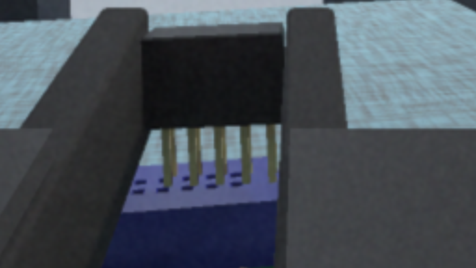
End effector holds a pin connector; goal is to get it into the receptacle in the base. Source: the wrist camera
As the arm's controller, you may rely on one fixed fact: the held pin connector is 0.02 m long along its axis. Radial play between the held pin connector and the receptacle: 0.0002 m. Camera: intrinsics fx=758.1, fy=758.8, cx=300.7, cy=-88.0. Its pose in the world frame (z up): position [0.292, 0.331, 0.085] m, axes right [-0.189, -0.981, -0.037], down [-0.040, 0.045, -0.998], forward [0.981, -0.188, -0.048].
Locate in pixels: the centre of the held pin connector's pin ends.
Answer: [222, 178]
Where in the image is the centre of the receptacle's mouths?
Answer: [187, 183]
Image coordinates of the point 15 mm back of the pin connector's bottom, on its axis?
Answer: [216, 69]
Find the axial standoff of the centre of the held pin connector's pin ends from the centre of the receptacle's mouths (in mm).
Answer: 3.5
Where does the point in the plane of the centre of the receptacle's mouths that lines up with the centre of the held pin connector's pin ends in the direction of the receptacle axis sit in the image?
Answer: [223, 203]
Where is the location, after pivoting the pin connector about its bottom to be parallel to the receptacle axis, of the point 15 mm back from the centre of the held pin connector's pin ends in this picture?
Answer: [217, 69]
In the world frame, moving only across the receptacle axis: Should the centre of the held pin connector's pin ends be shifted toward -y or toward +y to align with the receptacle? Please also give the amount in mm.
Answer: 4.4 mm +y
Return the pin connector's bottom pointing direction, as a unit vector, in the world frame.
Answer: [-0.01, -0.01, -1.00]
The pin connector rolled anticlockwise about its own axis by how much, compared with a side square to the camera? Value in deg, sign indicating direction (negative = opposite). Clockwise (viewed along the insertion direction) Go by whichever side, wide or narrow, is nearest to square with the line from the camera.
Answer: -8
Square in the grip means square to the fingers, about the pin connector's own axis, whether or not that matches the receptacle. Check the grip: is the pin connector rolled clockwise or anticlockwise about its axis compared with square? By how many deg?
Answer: 1° clockwise
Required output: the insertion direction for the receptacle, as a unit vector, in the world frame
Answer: [0.00, 0.00, -1.00]
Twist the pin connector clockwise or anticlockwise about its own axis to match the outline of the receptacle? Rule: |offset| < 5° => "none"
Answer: anticlockwise
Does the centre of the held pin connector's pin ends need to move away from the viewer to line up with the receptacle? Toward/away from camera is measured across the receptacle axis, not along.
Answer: yes
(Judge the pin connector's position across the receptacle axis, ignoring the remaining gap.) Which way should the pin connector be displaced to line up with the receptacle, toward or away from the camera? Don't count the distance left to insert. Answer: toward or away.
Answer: away
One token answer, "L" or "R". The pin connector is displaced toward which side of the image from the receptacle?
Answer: R
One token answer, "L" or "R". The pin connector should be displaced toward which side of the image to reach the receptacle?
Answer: L
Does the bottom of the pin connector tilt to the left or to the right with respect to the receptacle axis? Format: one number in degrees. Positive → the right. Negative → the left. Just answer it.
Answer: 0
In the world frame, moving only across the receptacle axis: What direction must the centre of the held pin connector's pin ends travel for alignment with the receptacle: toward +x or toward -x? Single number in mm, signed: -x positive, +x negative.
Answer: -8.4
